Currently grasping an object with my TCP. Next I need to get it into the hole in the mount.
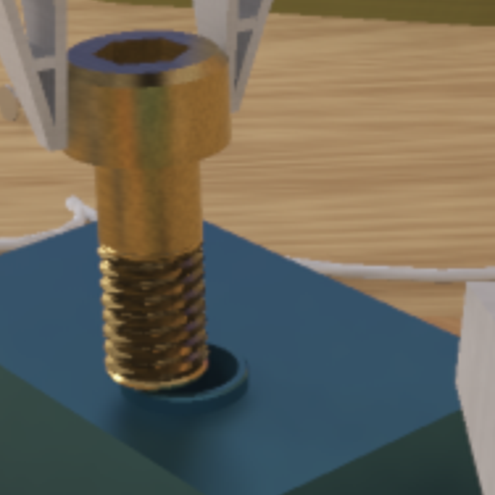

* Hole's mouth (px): x=183, y=367
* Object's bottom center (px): x=156, y=368
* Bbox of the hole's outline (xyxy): [128, 341, 238, 394]
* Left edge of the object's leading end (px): x=109, y=370
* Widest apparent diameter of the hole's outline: 110 px
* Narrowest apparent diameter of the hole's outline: 52 px
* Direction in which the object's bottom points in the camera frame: [0.06, 0.94, 0.34]
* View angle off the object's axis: 64°
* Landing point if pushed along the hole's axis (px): x=157, y=377

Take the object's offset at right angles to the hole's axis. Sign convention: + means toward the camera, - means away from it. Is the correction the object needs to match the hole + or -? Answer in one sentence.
The correction is -.

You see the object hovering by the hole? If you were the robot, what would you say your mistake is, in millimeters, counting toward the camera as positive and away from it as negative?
+2.9 mm

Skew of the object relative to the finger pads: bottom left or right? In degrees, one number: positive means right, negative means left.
-1

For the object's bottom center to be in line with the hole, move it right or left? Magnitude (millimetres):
4.1 mm right

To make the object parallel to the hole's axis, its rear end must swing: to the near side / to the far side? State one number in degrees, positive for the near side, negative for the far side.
2

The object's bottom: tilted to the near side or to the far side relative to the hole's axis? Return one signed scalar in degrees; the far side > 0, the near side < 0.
-2
